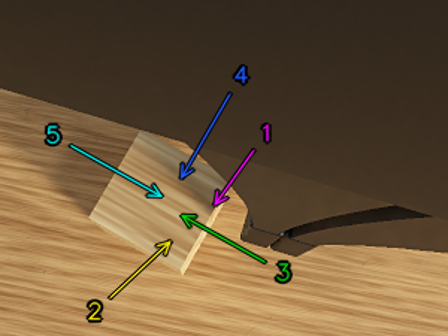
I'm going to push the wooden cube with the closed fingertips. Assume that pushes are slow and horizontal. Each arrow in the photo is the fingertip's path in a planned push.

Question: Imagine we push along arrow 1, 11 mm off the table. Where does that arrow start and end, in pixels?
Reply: From (253, 150) to (215, 204)

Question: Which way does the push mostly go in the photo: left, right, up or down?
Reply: down

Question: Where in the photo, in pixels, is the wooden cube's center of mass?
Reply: (163, 207)

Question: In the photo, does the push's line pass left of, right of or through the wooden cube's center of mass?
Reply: Right of it

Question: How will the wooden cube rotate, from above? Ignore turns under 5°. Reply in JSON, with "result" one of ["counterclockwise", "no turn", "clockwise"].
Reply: {"result": "clockwise"}
